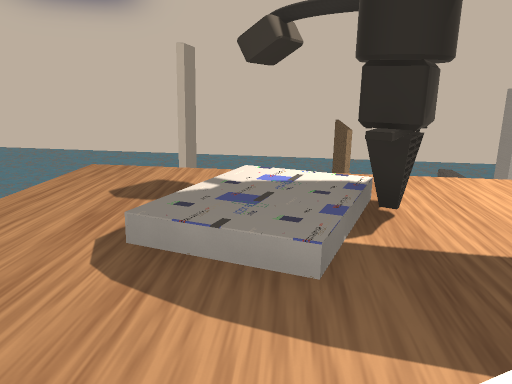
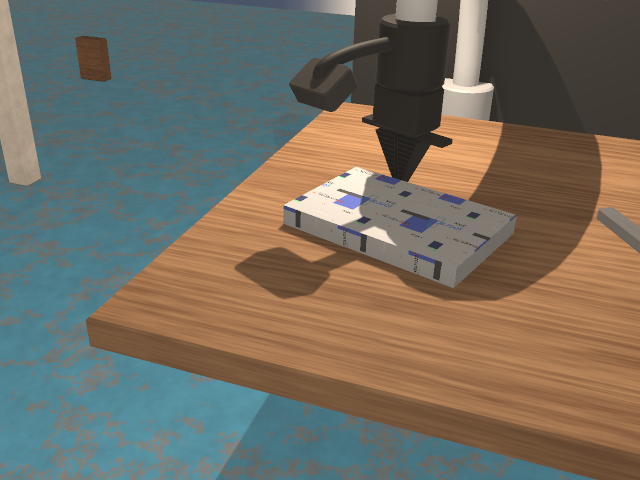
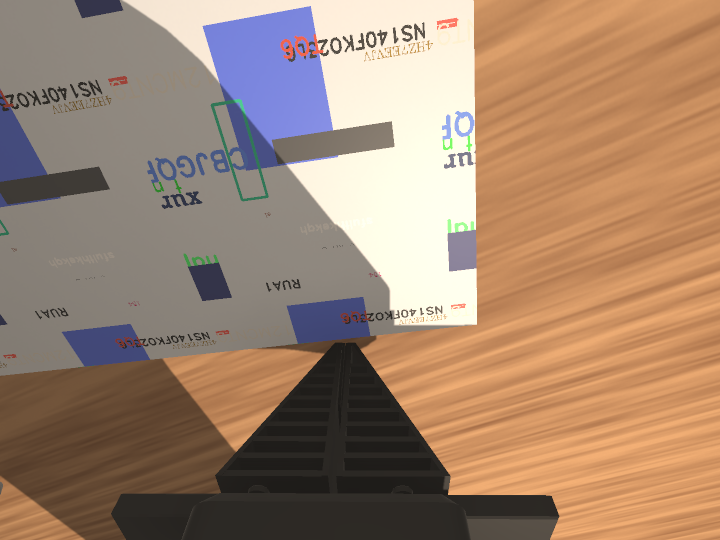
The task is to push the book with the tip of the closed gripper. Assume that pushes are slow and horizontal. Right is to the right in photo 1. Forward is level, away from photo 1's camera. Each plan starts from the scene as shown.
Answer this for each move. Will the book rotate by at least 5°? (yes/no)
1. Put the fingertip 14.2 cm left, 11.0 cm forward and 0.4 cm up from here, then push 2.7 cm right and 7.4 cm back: yes
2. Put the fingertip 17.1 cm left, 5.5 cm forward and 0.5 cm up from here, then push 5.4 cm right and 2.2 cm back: yes
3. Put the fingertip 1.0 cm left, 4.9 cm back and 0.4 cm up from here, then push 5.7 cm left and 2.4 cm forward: no
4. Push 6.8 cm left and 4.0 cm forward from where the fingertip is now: yes
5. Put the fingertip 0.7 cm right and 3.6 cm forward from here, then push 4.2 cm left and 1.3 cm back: yes
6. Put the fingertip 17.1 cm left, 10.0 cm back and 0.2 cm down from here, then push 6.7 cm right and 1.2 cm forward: yes
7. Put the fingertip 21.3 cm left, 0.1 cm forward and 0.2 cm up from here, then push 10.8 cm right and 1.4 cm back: no
